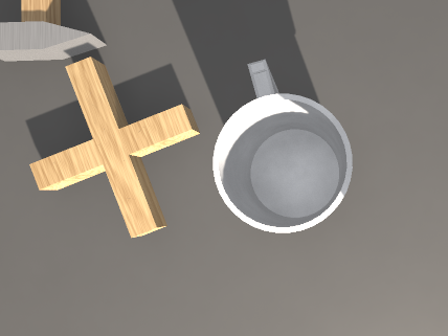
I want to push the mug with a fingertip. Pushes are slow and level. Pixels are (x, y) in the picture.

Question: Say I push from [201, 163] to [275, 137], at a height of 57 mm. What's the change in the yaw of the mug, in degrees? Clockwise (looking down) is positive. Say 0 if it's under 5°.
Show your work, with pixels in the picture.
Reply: In the picture, it goes mostly right.
The center of mass is at [288, 162].
The push's line passes above the center of mass.
Pushing right, above the center of mass, turns it clockwise.
Answer: 35
